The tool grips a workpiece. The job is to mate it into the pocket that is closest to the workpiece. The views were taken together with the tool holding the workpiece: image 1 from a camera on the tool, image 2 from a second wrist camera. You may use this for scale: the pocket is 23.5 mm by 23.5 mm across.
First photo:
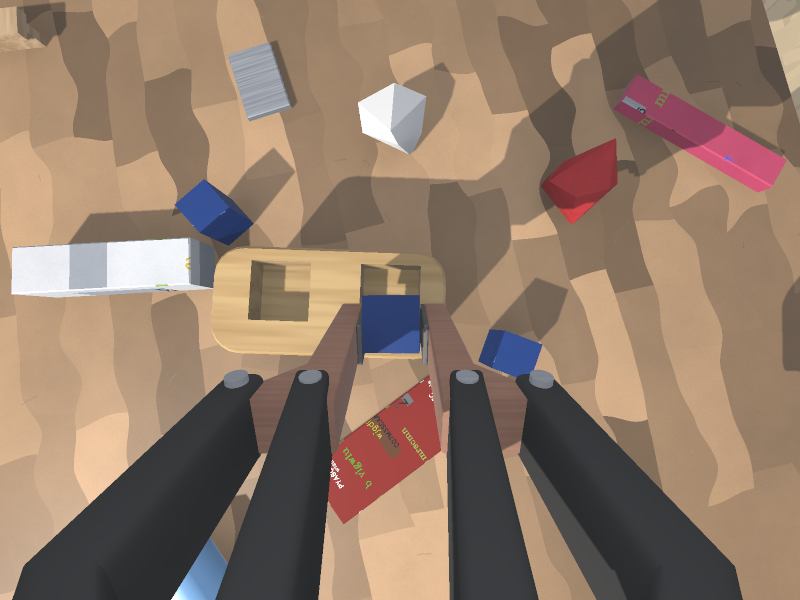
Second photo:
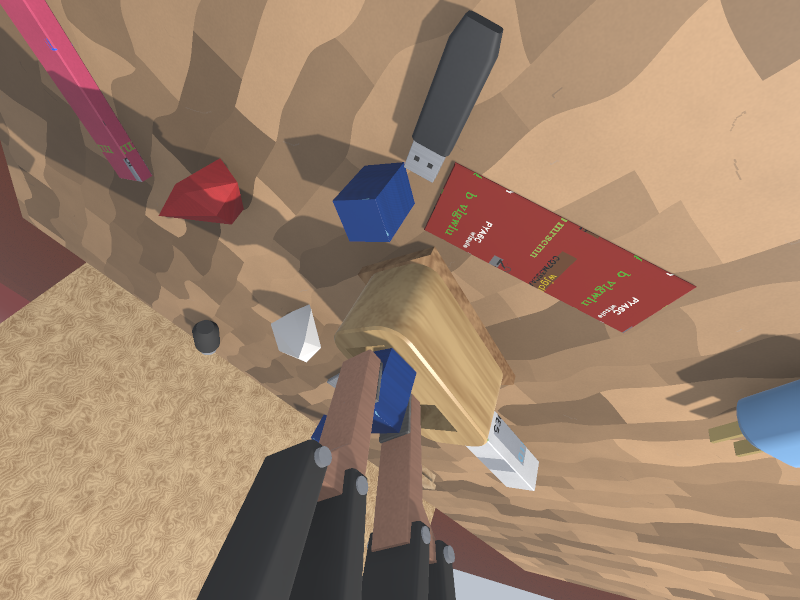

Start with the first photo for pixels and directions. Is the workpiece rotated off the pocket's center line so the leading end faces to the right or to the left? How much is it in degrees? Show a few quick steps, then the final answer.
Leading end at (396, 318)
20 mm back along its center line: (392, 322)
If it were straight, that would be at (396, 317)
The difference has a component of 4.0 px to the left
At about 3.09 px/mm, that's 4.0 / 3.09 = 1.3 mm
Its tail end leans asin(1.3 / 20) = 4° that way, so its leading end points to the right
Answer: right, 4°

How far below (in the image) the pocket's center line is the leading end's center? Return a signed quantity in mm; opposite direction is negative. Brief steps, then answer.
Leading end at (396, 318), pocket at (389, 294)
Gap along the axis ≈ 2.4 mm
Pushed straight in, it lands at (397, 318)
Its miss has a component of 23.7 px toward the bottom of the picture
Scale that way ≈ 2.56 px/mm
Offset = 23.7 / 2.56 = 9.3 mm
Answer: 9.3

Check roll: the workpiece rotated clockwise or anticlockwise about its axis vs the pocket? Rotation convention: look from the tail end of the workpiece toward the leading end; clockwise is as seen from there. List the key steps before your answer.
Across its leading end, its midline runs from (396, 295) to (397, 341)
Matched to the pocket, that would run from (397, 295) to (396, 341)
So it's rolled about 2° anticlockwise
Answer: anticlockwise

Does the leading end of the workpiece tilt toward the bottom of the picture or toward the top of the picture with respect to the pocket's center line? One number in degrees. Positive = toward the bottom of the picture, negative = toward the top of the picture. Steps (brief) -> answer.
Leading end at (396, 318)
20 mm back along its center line: (392, 322)
If it were straight, that would be at (396, 317)
The difference has a component of 5.1 px toward the bottom of the picture
At about 3.1 px/mm, that's 5.1 / 3.1 = 1.6 mm
Its tail end leans asin(1.6 / 20) = 5° that way, so its leading end points toward the top of the picture
Answer: -5

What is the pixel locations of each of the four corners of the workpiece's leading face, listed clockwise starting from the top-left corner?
(373, 295), (420, 294), (420, 341), (374, 341)

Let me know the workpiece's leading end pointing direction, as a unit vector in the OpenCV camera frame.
[0.07, -0.02, 1.00]

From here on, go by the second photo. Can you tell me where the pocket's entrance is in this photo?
(378, 363)

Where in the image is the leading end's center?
(388, 363)

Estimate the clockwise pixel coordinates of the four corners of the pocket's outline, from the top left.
(345, 348), (383, 345), (413, 379), (374, 379)

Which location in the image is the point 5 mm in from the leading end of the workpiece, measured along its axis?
(384, 373)

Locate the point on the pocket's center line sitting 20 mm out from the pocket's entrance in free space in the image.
(358, 403)

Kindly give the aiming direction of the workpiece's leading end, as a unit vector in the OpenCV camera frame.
[0.27, -0.72, 0.63]

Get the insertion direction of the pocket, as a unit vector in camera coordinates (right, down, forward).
[0.37, -0.70, 0.61]

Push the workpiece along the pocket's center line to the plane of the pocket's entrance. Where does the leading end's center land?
(390, 358)

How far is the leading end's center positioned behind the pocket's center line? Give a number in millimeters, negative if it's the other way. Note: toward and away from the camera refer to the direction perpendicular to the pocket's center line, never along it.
-9.0

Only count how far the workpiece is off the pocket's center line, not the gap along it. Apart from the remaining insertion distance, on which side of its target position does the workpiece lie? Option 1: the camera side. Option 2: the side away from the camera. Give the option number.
1
